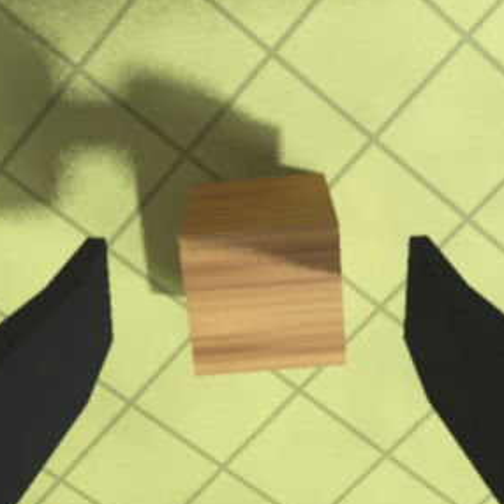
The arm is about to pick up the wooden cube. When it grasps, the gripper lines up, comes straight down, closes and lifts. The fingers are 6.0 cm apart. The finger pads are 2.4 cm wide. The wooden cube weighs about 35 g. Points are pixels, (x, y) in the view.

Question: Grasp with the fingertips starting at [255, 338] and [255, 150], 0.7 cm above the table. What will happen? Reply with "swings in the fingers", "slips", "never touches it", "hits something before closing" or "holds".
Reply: holds
